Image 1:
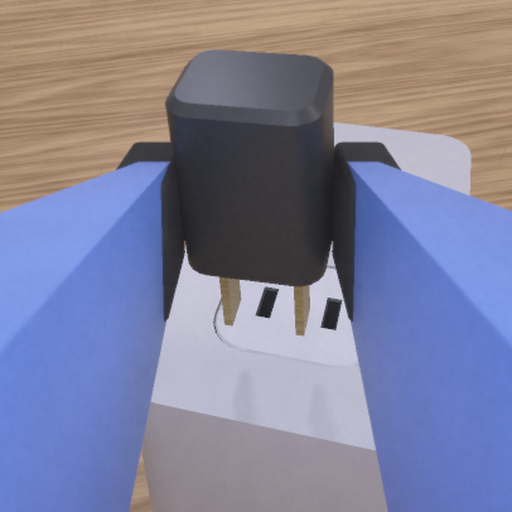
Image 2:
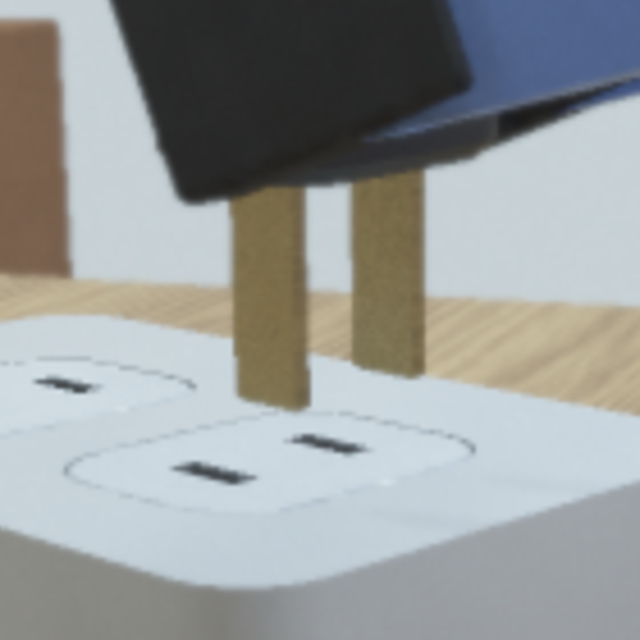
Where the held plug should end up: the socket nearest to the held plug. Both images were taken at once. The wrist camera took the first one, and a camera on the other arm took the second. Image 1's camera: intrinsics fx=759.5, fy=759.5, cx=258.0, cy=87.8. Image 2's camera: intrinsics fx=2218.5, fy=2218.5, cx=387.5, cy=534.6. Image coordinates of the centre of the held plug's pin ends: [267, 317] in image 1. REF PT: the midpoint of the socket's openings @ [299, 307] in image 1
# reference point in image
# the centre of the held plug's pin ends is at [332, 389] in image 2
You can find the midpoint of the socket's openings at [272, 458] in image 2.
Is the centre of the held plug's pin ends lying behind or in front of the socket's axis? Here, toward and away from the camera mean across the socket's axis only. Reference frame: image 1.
in front

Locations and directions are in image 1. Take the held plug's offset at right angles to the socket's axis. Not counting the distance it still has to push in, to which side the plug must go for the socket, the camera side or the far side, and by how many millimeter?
To the far side, 10 mm.

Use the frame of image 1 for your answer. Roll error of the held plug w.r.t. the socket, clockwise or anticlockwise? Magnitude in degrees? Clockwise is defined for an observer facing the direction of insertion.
1.7 degrees anticlockwise

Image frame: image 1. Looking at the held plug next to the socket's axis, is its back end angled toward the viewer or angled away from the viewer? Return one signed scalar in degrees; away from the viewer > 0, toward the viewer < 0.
-1.0

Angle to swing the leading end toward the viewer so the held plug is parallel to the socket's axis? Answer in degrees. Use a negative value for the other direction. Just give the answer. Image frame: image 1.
1.0

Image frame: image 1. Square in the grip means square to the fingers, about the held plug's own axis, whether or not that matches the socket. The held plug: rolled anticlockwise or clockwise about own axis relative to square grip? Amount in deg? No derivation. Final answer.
12.6 degrees clockwise

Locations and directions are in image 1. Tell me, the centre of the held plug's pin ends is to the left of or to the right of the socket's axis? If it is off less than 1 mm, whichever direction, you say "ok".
left

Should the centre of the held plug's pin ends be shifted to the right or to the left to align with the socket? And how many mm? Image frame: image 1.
6 mm right
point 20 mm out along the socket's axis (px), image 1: [299, 229]
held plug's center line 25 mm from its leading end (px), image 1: [260, 211]
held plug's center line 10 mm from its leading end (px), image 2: [329, 258]
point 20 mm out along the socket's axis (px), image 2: [266, 210]
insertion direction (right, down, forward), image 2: [0.01, 0.96, 0.28]
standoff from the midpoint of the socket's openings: 8 mm
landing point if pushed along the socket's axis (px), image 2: [334, 489]
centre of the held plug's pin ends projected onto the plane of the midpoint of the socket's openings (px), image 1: [268, 347]
